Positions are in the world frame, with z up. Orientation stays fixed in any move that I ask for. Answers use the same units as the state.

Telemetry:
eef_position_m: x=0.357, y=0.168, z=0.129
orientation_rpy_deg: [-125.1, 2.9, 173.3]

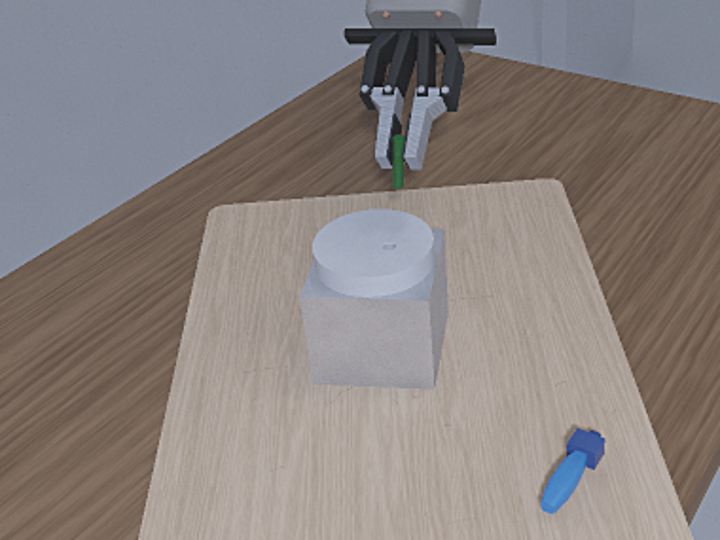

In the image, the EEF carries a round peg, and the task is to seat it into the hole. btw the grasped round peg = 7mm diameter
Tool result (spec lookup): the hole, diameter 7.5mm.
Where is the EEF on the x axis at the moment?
0.357 m

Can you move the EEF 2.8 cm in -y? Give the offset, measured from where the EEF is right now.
x=0.000, y=-0.028, z=0.000

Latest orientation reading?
[-125.1, 2.9, 173.3]
